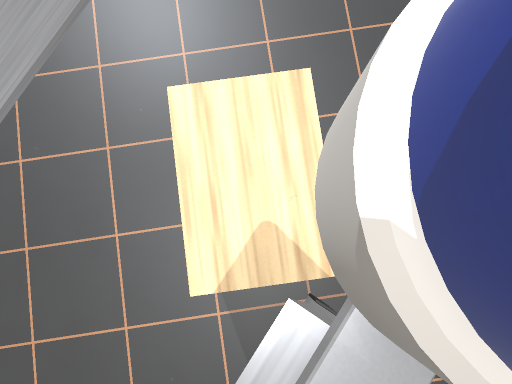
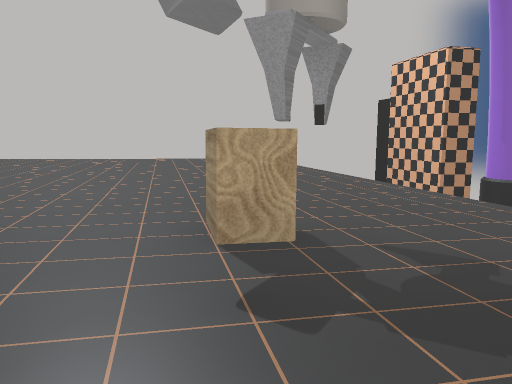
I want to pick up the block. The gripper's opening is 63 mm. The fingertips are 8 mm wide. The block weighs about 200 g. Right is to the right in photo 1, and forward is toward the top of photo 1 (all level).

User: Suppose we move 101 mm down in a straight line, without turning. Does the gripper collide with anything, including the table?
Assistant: Yes
